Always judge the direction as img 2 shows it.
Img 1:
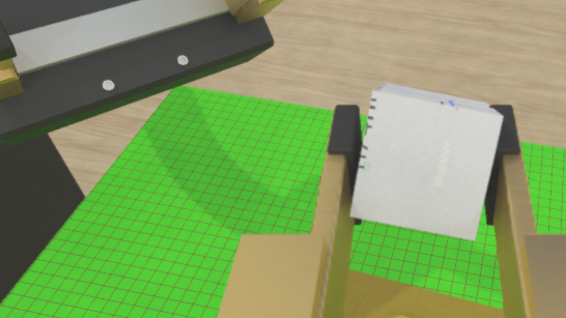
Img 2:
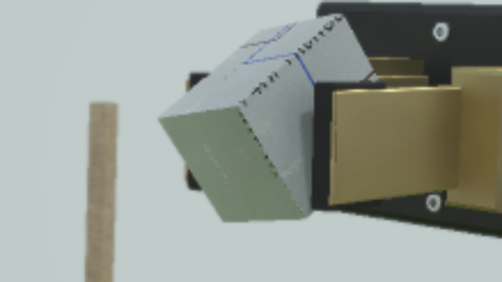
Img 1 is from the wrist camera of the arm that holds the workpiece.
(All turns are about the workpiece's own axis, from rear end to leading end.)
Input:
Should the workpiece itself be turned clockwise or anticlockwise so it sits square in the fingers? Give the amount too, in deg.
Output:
clockwise, 11°
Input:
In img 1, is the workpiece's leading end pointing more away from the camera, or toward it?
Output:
away
